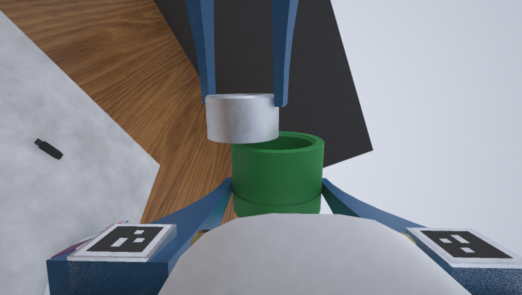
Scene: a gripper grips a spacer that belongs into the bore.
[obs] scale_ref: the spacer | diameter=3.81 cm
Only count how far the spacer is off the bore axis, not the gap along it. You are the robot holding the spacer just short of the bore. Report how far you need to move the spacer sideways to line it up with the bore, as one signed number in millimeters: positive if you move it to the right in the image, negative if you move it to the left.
+19 mm
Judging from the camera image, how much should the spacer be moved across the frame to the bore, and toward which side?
19 mm toward the right
